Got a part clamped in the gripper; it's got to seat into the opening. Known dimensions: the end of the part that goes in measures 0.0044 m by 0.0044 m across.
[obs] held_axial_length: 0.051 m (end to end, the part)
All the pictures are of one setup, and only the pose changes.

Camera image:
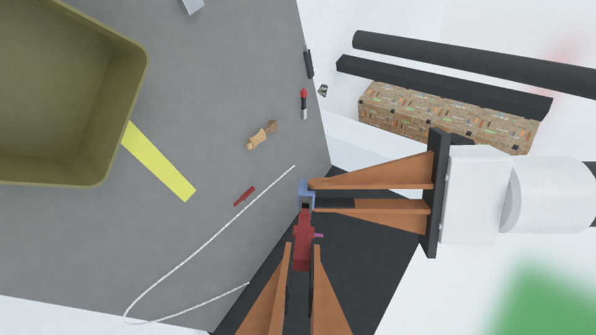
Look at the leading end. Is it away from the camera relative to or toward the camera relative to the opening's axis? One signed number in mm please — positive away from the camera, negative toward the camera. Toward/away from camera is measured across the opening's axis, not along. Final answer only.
0.0

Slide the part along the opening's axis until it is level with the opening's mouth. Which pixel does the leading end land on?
(305, 206)

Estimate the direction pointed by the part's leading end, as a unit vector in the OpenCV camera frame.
[0.06, -0.34, 0.94]

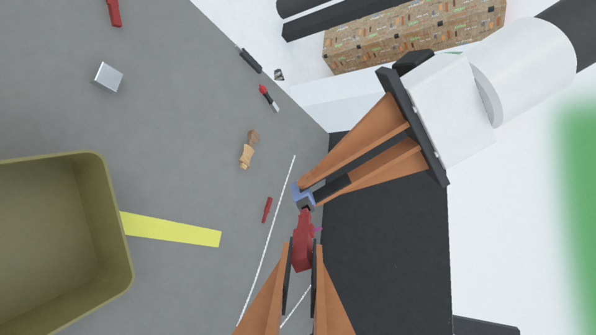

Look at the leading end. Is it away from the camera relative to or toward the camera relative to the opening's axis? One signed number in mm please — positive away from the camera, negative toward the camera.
-0.9

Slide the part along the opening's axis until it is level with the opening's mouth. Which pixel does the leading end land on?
(304, 208)

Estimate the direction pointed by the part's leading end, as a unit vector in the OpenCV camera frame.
[0.06, -0.34, 0.94]
